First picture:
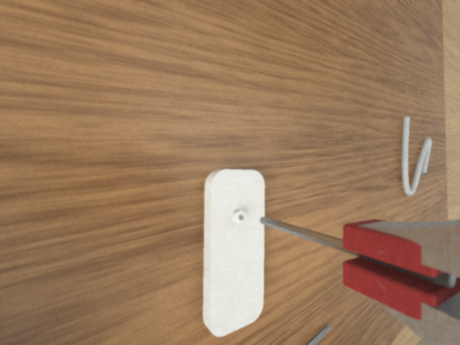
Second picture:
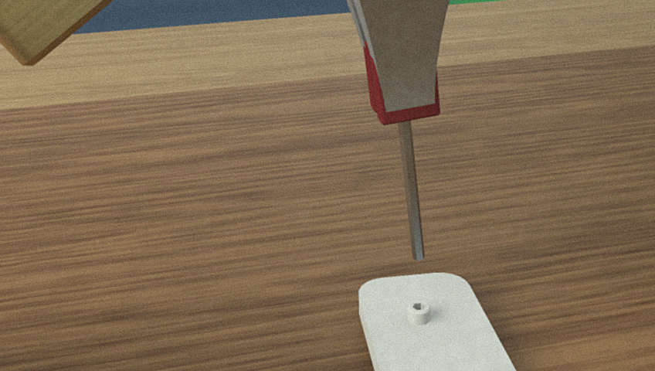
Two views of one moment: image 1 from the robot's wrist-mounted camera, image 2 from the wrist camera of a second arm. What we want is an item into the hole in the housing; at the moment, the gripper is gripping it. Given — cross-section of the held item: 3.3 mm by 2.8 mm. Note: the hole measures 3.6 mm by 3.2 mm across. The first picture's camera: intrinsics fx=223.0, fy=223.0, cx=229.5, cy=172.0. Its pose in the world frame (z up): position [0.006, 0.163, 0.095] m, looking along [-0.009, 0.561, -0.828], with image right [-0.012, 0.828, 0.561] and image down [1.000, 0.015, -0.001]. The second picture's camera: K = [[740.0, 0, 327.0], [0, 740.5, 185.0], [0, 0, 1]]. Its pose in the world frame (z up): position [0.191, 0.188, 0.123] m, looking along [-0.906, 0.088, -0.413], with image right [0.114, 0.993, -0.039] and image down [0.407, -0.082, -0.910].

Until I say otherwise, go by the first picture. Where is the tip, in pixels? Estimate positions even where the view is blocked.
[262, 219]
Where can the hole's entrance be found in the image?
[241, 216]
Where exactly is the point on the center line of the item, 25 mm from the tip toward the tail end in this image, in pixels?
[308, 234]
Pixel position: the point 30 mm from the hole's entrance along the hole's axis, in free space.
[291, 230]
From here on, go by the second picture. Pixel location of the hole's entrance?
[419, 306]
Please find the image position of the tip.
[418, 258]
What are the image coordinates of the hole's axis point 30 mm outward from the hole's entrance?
[420, 206]
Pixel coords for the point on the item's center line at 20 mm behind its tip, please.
[411, 190]
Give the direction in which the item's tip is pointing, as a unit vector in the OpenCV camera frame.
[0.14, 0.89, 0.42]
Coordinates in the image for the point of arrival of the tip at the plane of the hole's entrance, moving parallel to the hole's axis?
[418, 304]
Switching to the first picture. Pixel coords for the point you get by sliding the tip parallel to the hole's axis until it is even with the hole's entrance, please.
[241, 214]
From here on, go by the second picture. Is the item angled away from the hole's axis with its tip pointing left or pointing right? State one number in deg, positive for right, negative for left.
+6
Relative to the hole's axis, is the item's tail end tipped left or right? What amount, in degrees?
6 degrees left
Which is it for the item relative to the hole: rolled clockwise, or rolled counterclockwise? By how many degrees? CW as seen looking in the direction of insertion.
Can't tell exactly from this view: probably between 22 degrees clockwise and 11 degrees counterclockwise. I'd look again from closer, or from another side.
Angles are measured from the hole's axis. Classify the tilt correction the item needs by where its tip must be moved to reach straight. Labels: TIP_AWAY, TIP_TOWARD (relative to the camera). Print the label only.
TIP_TOWARD
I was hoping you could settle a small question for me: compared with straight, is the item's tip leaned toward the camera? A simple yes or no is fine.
No
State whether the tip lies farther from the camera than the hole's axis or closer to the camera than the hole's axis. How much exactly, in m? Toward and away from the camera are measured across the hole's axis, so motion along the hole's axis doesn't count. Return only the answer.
0.0011 m farther
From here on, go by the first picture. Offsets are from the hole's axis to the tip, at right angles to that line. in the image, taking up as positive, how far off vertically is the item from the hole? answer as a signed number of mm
+1.0 mm
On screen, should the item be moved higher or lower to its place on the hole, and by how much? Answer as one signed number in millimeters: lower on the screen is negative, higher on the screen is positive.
-1.0 mm
